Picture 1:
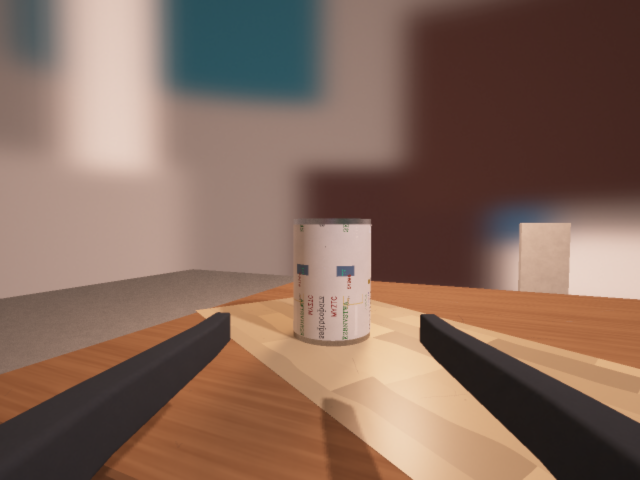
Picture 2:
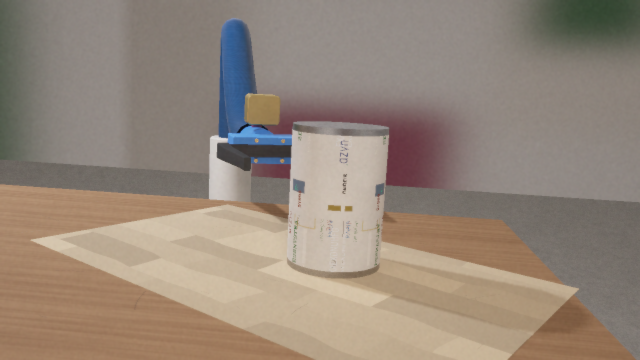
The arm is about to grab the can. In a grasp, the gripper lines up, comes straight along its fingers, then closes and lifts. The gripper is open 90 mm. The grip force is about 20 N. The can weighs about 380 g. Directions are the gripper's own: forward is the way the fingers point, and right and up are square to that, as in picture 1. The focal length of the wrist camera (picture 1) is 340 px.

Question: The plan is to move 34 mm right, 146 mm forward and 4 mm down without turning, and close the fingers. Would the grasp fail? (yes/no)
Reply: yes
